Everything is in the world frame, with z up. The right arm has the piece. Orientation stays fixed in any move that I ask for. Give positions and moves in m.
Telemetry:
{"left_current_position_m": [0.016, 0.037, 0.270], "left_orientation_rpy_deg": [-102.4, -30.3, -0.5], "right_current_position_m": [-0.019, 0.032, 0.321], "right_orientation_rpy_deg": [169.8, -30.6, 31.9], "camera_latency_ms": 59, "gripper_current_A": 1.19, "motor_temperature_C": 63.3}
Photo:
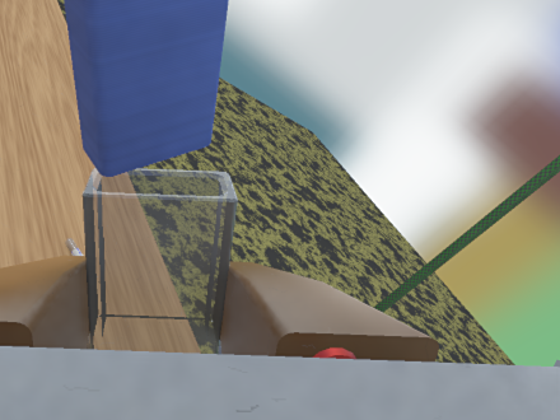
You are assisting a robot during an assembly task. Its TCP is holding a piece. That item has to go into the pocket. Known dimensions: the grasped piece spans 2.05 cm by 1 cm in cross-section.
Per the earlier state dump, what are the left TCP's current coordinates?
[0.016, 0.037, 0.270]

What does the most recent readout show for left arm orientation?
[-102.4, -30.3, -0.5]

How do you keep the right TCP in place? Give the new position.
[-0.019, 0.032, 0.321]
